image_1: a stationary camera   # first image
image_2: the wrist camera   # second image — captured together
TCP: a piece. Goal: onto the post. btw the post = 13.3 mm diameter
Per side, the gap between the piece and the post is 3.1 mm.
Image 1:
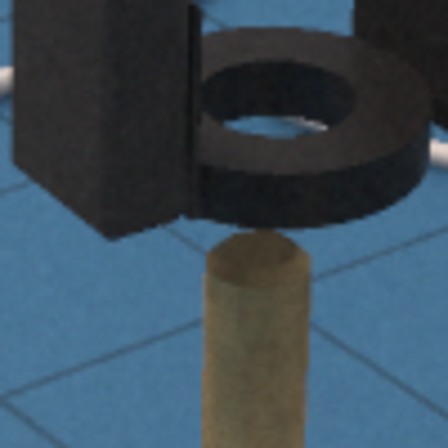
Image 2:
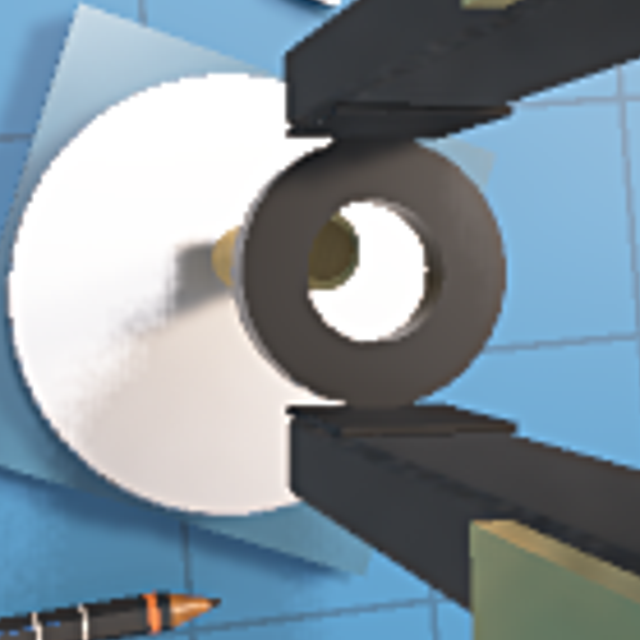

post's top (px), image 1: [259, 248]
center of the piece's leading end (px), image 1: [275, 154]
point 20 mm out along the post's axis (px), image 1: [263, 105]
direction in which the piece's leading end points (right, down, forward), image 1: [-0.01, 0.83, 0.56]
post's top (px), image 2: [323, 249]
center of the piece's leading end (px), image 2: [359, 272]
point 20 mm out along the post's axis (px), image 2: [361, 245]
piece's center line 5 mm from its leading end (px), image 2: [369, 271]
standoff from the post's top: 11.2 mm
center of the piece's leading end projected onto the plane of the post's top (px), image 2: [338, 272]
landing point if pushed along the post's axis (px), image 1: [272, 233]
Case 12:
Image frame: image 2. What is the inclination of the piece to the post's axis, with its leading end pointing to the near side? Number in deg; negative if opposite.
0
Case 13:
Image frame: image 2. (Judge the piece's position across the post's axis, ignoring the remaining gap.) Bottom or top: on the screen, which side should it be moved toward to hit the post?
top
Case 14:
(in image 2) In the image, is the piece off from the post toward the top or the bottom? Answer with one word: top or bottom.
bottom
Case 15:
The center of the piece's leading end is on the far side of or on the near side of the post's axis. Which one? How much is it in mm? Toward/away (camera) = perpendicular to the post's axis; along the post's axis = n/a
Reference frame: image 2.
2.1 mm to the far side
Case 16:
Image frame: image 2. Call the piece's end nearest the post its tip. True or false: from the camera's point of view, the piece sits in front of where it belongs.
False
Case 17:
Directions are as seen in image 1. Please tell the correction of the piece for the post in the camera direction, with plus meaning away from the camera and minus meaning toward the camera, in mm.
-3.9 mm
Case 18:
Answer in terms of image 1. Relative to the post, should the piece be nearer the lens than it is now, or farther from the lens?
Nearer
